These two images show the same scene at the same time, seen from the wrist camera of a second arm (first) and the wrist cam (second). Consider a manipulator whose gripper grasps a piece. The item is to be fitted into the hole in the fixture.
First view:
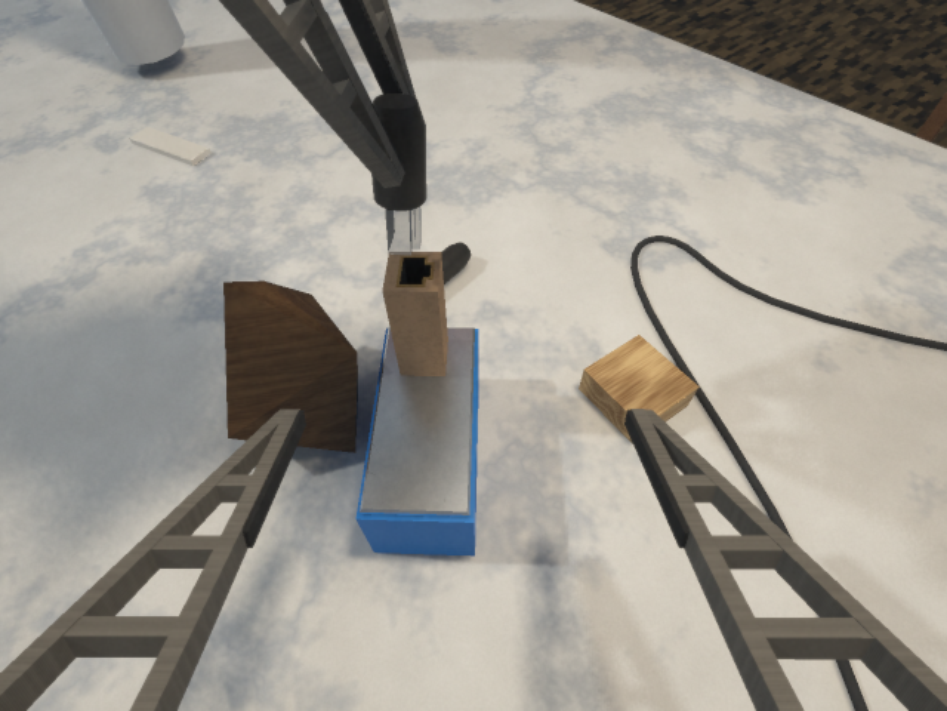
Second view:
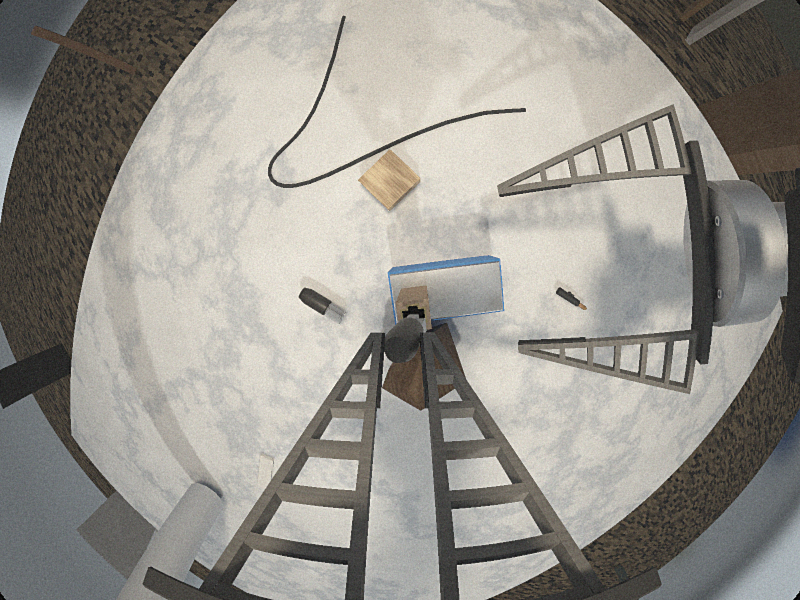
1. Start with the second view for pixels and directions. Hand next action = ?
Swing the piece's rear end 8° right, pivoting on its leading end. Turn it 2° counterclockwise, as seen from its rear end. Move the piece 1 mm left and 2 mm to the near side. Then guide it straight in.
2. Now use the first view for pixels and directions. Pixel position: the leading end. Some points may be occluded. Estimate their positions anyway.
(402, 244)
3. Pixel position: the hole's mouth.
(412, 270)
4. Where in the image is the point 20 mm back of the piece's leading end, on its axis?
(399, 182)
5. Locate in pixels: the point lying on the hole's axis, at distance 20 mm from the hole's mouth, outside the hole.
(405, 220)
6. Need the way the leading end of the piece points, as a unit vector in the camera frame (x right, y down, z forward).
[-0.04, 0.70, 0.71]
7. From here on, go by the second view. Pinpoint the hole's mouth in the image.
(413, 316)
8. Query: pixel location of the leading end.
(414, 324)
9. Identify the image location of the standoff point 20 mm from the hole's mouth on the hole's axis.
(412, 326)
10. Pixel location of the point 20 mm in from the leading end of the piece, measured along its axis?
(407, 335)
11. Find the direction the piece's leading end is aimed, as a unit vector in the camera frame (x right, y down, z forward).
[0.21, -0.15, 0.97]
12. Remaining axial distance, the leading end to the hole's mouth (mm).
12 mm
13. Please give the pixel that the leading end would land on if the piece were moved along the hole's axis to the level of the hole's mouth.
(415, 318)
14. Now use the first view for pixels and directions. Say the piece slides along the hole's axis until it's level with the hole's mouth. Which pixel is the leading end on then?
(406, 272)
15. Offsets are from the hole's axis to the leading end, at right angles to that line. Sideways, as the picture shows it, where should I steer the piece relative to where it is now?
Further right
